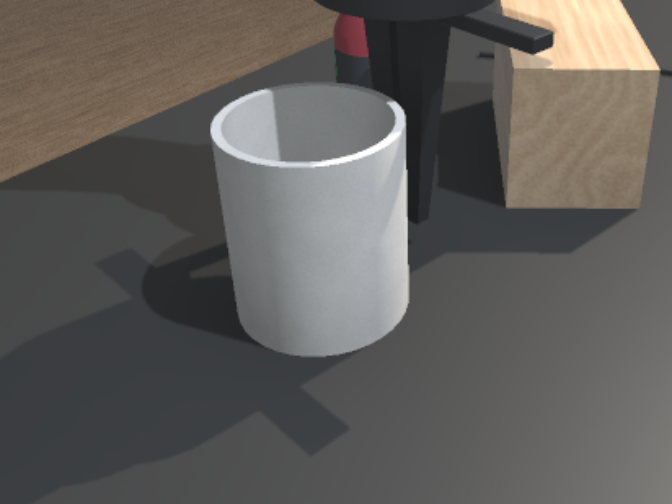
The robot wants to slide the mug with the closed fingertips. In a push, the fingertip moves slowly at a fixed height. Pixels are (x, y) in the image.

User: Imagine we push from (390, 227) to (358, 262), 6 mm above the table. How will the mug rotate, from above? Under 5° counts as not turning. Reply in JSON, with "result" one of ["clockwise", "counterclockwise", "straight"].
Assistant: {"result": "clockwise"}
